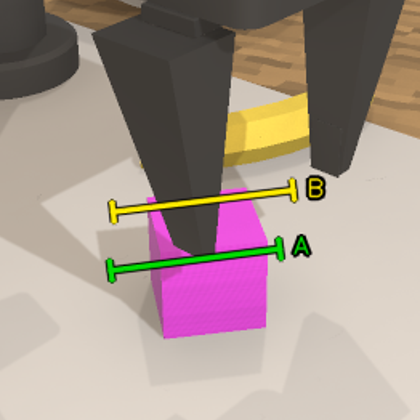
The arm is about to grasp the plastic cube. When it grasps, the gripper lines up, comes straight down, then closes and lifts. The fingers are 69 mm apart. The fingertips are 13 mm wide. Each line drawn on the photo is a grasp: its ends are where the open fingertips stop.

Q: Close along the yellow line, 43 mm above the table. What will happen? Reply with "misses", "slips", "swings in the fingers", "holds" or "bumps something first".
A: misses
